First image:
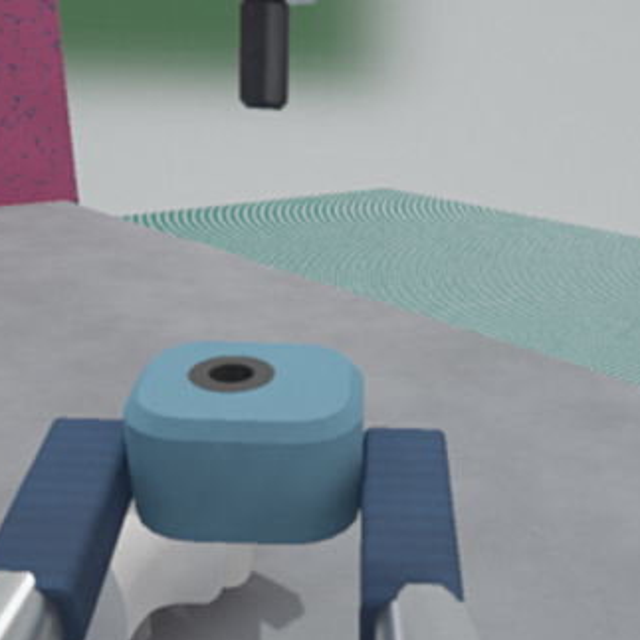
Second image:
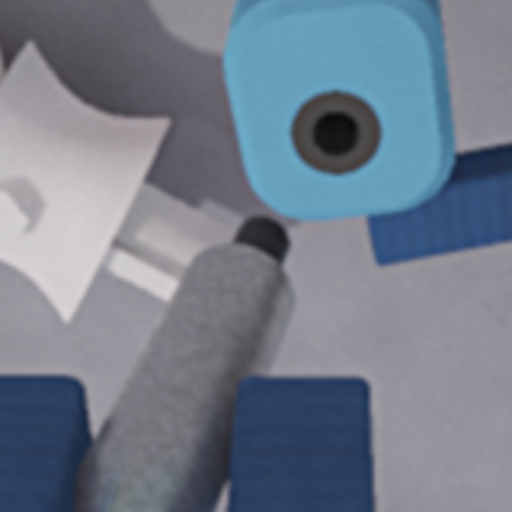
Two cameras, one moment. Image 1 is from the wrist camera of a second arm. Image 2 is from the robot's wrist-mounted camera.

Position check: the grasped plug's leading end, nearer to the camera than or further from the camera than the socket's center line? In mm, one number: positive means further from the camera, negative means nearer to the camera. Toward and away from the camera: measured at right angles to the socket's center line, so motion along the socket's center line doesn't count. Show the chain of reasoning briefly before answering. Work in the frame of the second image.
The second image: tip at (265, 236), socket at (336, 133)
The first image: tip at (263, 109), socket at (231, 373)
Let g be the gap along the axis, d the offset away from the second image's camera, and s the offset to the right in the second image
s ≈ -6.7 mm
In the second image it looks 10.2 mm out along the axis: 0.44 g + 0.9 d + 0.04 s = 10.2
In the first image it looks 29.0 mm out along the axis: 0.9 g + 0.17 d - 0.39 s = 29.0
Solving: g = 29.9 mm, d = -3.0 mm
So: -3.0
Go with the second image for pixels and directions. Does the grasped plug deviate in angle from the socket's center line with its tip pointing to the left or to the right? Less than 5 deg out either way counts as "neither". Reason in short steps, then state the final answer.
Tip at (265, 236)
30 mm back along its center line: (182, 417)
If it were straight, that would be at (243, 422)
The difference has a component of 61.7 px to the left
At about 12.26 px/mm, that's 61.7 / 12.26 = 5.0 mm
Its back end leans asin(5.0 / 30) = 10° that way, so its tip points to the right
So: Right
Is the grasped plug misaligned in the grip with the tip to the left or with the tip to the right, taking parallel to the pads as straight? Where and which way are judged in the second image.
Right
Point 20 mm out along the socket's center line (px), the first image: (222, 210)
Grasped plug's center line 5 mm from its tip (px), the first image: (264, 59)
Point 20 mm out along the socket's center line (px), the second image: (332, 218)
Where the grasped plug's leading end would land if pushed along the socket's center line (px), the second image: (280, 106)
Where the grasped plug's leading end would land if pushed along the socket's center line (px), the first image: (270, 355)
